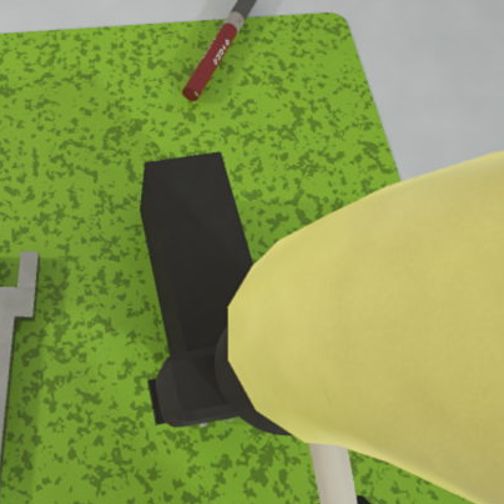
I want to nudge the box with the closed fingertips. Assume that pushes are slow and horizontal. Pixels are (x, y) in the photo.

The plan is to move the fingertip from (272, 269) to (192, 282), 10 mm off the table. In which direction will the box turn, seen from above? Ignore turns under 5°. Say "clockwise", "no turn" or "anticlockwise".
no turn
